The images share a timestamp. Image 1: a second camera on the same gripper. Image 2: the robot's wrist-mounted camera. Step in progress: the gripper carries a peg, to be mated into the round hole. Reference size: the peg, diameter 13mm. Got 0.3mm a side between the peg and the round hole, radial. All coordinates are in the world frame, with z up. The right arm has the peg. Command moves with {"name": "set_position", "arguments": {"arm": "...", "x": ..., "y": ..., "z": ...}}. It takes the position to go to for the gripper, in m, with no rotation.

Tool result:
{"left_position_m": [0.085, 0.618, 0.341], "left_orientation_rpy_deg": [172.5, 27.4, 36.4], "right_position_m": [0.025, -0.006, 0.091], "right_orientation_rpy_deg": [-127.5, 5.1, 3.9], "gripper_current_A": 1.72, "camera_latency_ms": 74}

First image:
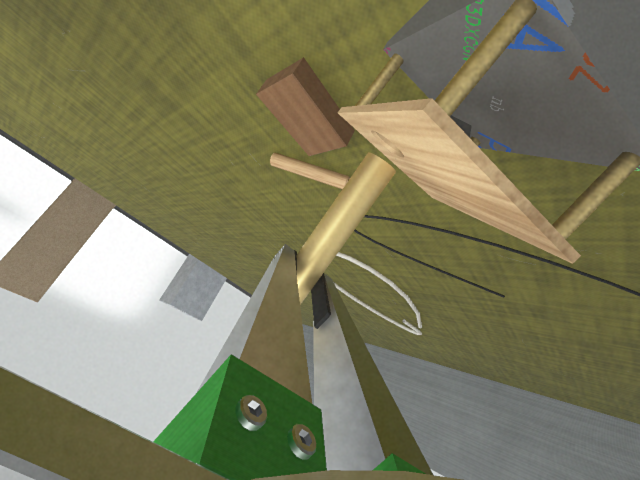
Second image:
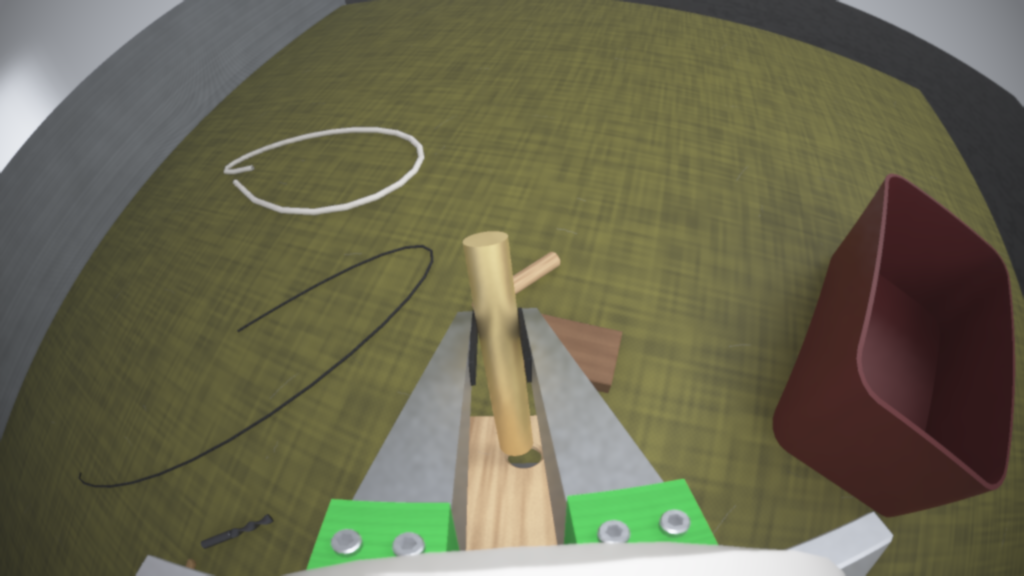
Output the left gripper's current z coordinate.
0.341
